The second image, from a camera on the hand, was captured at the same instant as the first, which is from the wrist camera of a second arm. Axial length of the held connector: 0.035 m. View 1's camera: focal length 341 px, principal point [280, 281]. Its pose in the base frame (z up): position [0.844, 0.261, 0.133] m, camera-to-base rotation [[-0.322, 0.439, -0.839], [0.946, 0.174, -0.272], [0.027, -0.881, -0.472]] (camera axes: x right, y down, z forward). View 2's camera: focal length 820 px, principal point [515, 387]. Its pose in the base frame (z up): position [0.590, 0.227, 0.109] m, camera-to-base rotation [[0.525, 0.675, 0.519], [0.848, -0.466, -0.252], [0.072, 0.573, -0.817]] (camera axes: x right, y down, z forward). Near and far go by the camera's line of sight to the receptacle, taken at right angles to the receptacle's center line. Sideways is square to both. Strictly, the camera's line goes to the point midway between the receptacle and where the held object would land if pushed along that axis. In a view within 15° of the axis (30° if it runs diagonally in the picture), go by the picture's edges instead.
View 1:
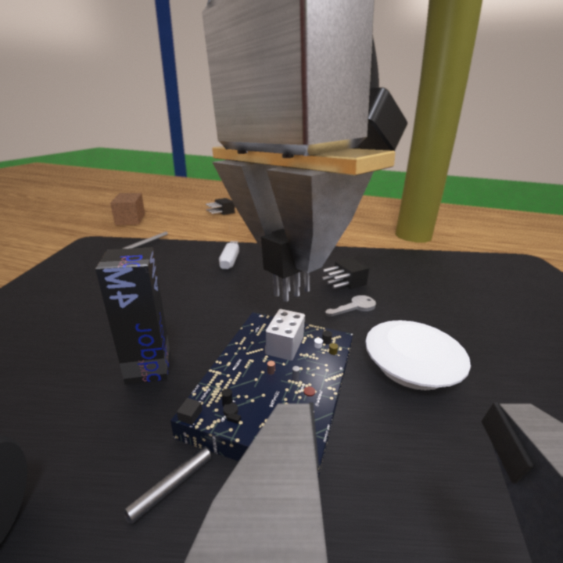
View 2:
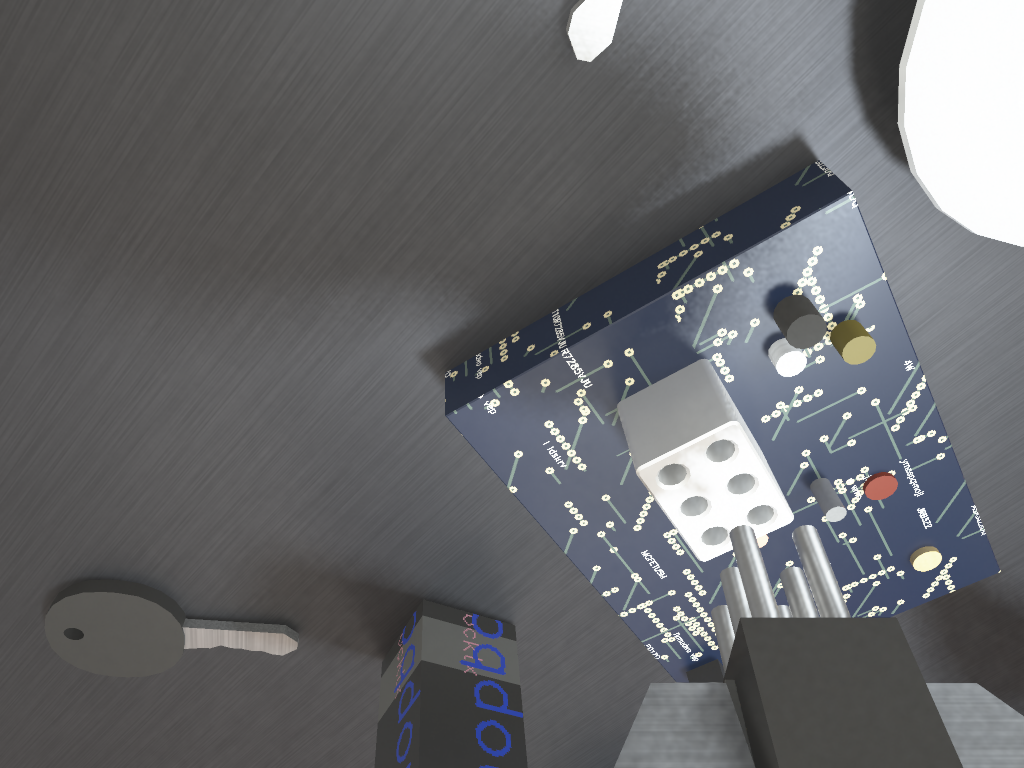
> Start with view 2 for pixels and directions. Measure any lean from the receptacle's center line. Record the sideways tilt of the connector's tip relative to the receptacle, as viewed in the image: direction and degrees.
Right, 5°
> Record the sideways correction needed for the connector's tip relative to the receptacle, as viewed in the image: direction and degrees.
Left, 5°
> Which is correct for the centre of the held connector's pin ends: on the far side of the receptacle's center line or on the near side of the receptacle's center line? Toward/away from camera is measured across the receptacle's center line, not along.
near side
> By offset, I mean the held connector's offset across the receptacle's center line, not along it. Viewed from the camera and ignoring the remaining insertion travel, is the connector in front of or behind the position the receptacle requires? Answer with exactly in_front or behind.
in_front
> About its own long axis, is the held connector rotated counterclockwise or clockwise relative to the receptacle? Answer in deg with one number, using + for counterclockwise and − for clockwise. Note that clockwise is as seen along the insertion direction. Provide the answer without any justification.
-32
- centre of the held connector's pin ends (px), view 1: [291, 292]
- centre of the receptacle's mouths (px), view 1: [286, 322]
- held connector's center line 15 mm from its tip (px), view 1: [290, 268]
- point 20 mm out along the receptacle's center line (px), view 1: [287, 292]
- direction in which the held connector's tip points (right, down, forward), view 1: [0.05, 0.89, 0.45]
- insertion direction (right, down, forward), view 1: [-0.03, 0.88, 0.47]
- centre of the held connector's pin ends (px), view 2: [761, 574]
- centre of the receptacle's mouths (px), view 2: [718, 497]
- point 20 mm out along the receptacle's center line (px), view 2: [758, 598]
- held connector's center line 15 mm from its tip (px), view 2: [791, 674]
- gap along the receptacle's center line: 18.9 mm
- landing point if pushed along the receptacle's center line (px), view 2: [722, 480]
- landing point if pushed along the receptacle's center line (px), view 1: [290, 320]
